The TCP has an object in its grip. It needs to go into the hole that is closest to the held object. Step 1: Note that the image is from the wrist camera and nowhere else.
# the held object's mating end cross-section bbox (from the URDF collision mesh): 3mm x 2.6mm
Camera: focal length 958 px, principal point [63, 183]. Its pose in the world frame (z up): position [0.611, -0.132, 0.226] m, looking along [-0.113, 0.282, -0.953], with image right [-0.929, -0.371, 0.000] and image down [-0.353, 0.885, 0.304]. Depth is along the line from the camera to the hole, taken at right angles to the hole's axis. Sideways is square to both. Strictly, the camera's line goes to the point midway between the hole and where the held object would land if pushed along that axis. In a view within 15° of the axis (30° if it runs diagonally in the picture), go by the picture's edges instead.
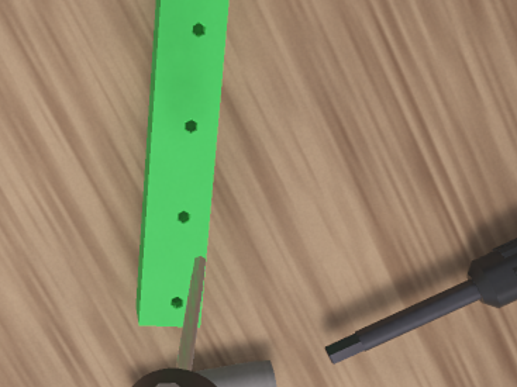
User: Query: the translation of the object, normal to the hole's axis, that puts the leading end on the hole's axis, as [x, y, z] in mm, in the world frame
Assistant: [-0.4, 0.7, 0.0]
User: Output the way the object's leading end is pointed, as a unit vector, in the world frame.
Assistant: [-0.18, -0.06, -0.98]
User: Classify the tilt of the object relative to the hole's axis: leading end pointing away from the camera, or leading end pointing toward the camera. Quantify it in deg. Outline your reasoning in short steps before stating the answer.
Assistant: Leading end at [200, 261]
50 mm back along its center line: [185, 355]
If it were straight, that would be at [235, 360]
The difference has a component of 18.1 px toward the camera
At about 4.65 px/mm, that's 18.1 / 4.65 = 3.9 mm
Its back end leans asin(3.9 / 50) = 4° that way, so its leading end points away from the camera
So: Away, 4°
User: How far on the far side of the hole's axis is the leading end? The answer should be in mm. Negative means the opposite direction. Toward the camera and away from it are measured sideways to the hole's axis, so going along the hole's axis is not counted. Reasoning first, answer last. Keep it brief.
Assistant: Leading end at [200, 261], hole at [183, 217]
Gap along the axis ≈ 33.8 mm
Pushed straight in, it lands at [183, 214]
Its miss has a component of 2.7 px toward the camera
Scale that way ≈ 3.4 px/mm
Offset = 2.7 / 3.4 = 0.8 mm
So: -0.8
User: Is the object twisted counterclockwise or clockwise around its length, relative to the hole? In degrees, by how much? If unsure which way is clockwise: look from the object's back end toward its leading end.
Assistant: Hard to tell from this view: somewhere between 15° clockwise and 17° counterclockwise. A closer look or another angle would help.
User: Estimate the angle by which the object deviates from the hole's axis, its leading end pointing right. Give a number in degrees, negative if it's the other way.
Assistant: 10
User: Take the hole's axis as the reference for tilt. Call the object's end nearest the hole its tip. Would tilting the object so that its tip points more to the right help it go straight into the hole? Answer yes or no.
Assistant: no
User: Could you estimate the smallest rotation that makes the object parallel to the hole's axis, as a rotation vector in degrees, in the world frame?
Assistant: [3, -10, 0]
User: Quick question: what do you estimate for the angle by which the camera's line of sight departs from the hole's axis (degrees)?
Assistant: 21°
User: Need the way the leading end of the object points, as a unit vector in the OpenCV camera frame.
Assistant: [0.19, -0.29, 0.94]
